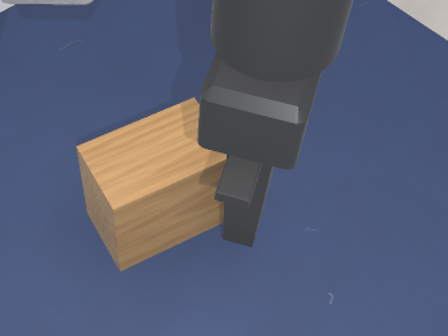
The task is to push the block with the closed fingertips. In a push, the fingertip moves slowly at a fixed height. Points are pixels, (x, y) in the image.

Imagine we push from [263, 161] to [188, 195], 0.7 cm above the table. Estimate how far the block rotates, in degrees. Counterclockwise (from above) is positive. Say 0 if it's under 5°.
0
